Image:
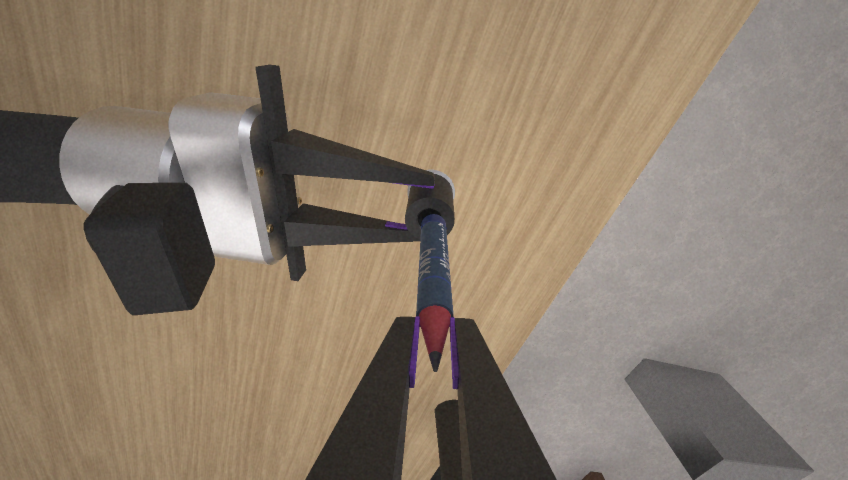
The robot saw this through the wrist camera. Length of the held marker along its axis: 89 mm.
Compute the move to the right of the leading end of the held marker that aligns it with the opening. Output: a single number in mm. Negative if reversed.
-2

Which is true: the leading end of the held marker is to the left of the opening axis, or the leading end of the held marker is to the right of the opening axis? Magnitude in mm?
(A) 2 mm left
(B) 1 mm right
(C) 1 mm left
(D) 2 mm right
D

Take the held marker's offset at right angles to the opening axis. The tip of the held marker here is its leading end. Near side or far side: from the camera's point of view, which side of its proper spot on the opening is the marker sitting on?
Near side

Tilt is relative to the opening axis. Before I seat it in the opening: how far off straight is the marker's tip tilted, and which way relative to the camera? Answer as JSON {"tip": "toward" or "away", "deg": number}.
{"tip": "away", "deg": 2.9}

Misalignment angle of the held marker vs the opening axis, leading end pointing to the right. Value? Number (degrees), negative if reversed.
-1.2

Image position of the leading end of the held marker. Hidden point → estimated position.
(433, 224)

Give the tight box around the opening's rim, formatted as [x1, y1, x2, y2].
[417, 209, 441, 230]

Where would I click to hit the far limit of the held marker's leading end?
(433, 233)

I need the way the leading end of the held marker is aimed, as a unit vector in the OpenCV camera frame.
[0.01, -0.49, 0.87]

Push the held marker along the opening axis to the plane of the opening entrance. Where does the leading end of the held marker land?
(433, 214)

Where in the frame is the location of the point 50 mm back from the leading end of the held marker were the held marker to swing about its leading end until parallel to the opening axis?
(431, 289)
